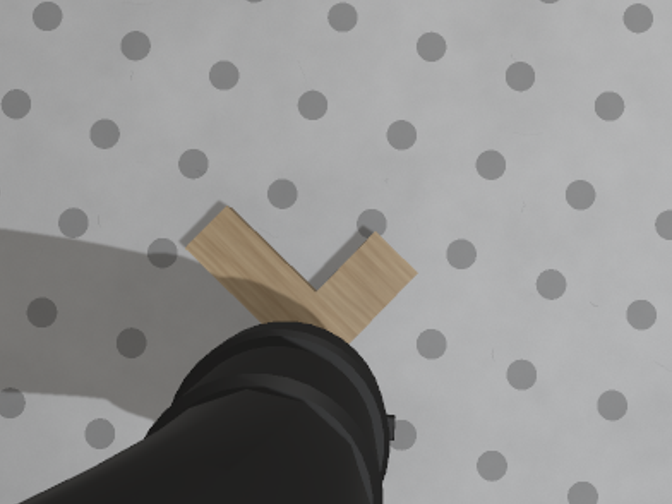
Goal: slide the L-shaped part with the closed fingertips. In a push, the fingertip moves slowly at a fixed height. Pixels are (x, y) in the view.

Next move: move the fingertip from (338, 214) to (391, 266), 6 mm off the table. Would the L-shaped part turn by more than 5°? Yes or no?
Yes
